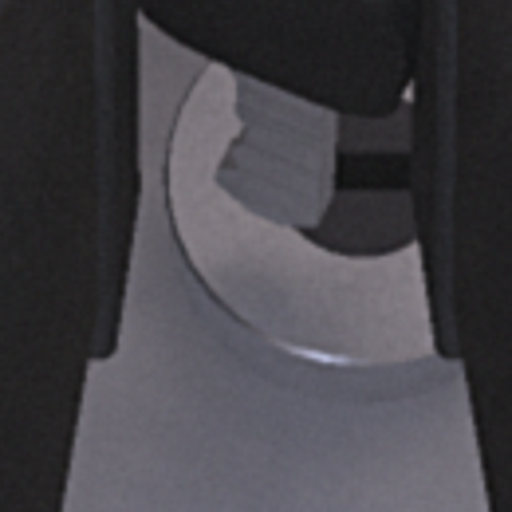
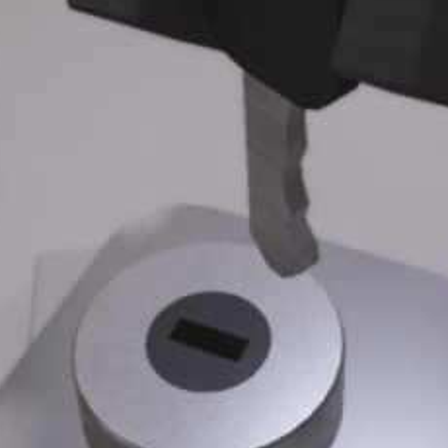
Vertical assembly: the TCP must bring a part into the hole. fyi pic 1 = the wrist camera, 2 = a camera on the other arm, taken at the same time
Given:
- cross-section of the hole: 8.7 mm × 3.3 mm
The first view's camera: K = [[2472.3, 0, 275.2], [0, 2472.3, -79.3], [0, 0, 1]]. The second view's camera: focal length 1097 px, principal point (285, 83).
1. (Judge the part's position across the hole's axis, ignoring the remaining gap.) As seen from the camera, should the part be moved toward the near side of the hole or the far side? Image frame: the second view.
near

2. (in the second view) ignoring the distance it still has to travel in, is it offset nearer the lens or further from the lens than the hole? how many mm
further from the lens, 2.3 mm

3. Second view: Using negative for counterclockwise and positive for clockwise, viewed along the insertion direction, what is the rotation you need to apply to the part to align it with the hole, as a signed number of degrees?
-25°

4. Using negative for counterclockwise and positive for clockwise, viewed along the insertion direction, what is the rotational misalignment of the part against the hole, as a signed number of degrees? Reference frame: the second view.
+25°

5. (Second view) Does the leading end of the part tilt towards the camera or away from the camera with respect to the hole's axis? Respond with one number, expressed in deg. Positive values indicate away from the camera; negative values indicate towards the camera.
0

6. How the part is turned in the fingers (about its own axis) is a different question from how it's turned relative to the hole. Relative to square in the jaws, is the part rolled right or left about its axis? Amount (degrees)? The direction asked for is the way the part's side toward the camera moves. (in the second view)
Left, 25°
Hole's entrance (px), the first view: (361, 171)
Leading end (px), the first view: (273, 203)
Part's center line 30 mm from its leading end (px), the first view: (274, 31)
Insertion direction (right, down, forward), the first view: [0.00, 0.46, 0.89]
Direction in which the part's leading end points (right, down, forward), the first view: [0.00, 0.46, 0.89]
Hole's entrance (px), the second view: (208, 339)
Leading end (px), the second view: (284, 266)
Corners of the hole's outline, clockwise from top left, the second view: (180, 317), (250, 340), (238, 363), (166, 339)
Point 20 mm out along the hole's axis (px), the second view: (197, 212)
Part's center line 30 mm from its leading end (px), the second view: (280, 42)
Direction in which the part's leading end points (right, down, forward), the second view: [0.01, 0.79, 0.62]
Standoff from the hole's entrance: 8.8 mm
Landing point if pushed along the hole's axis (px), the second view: (285, 318)
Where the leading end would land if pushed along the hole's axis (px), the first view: (273, 245)

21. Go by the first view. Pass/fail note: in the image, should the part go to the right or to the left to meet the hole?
To the right
